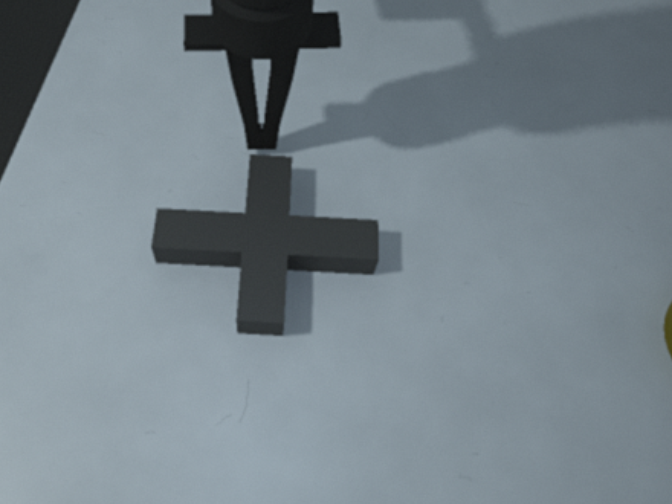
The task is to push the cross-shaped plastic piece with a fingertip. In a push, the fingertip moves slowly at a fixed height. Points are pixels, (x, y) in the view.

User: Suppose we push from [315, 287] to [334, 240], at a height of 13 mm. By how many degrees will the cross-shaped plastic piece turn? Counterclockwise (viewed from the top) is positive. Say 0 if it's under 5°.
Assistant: 17
